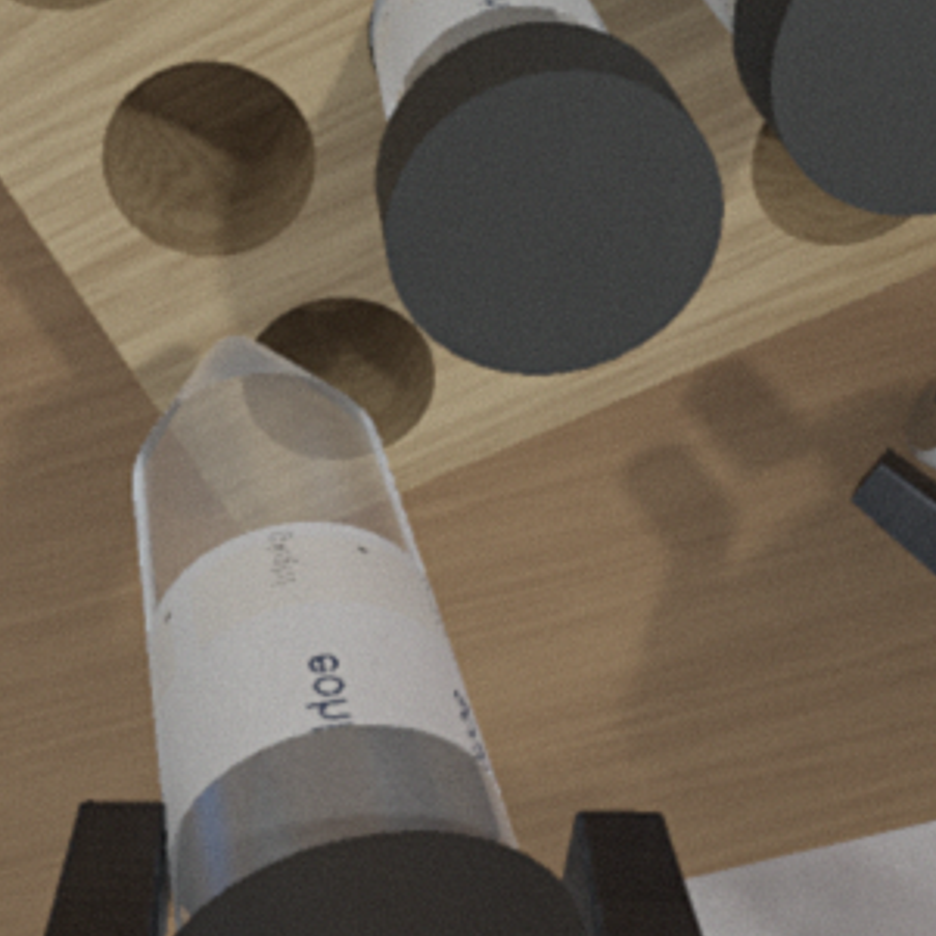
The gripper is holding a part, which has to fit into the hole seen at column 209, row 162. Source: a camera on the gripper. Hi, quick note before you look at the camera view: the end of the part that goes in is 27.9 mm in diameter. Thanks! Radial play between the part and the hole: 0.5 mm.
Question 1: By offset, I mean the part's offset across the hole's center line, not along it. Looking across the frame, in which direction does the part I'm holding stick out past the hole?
To the right.
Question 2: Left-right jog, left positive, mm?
4 mm
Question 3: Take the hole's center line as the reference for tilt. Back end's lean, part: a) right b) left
a
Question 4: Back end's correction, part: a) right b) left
b
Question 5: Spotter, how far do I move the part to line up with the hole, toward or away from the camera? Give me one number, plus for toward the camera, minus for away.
+14 mm
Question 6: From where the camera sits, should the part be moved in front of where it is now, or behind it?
in front
